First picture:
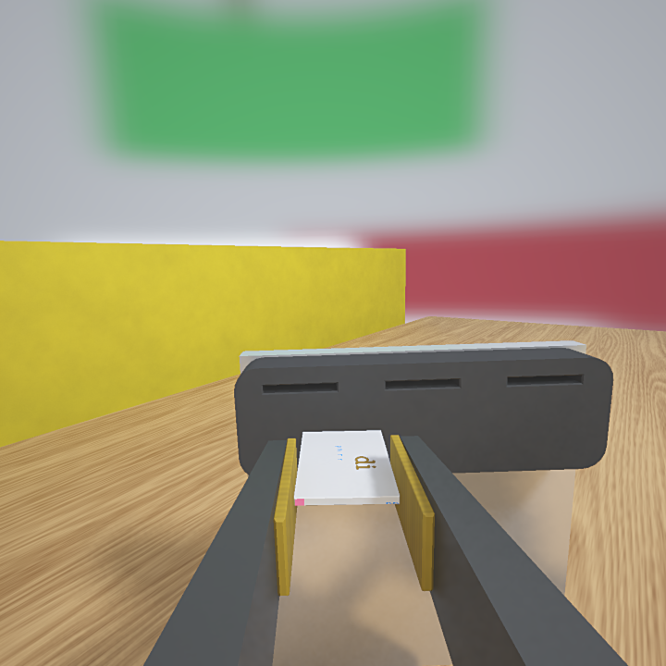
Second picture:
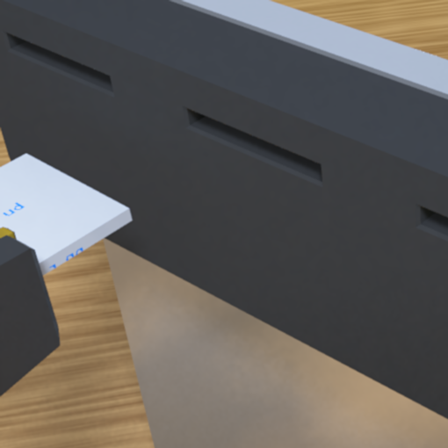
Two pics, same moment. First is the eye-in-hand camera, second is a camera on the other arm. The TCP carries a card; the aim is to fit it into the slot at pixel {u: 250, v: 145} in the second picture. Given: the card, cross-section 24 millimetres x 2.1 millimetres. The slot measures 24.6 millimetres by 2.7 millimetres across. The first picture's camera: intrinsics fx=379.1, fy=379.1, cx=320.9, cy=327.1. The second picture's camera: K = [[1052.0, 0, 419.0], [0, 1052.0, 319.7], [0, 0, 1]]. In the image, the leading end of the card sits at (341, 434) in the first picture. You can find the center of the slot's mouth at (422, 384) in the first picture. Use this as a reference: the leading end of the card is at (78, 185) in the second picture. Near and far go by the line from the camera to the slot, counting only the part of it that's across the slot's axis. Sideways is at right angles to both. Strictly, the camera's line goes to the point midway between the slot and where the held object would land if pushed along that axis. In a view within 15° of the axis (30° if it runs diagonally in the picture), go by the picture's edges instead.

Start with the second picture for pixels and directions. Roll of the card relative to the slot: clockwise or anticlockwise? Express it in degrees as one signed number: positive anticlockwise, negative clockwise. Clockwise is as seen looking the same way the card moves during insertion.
0.0
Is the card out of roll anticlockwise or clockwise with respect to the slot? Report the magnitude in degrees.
0.0°
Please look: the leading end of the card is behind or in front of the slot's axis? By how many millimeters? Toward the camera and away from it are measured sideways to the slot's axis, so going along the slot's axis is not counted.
behind, 29 mm
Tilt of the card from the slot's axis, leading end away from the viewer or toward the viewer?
toward
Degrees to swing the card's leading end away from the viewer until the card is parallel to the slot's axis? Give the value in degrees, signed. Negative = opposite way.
+2.4
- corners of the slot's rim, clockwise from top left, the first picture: (385, 381), (459, 379), (459, 387), (385, 389)
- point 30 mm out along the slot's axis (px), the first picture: (454, 422)
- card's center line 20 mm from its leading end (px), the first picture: (344, 471)
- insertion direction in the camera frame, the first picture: [-0.01, -0.17, 0.99]
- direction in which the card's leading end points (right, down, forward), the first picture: [0.02, -0.20, 0.98]
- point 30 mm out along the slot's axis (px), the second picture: (70, 253)
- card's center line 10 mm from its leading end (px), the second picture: (21, 217)
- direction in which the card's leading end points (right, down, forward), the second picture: [0.62, -0.54, 0.57]
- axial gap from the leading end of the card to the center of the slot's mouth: 10 mm
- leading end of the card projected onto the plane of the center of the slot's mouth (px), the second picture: (128, 157)
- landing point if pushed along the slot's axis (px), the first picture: (340, 421)
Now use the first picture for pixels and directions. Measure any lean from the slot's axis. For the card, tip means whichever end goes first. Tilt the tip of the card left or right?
Left
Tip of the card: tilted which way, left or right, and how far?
2.1° to the right
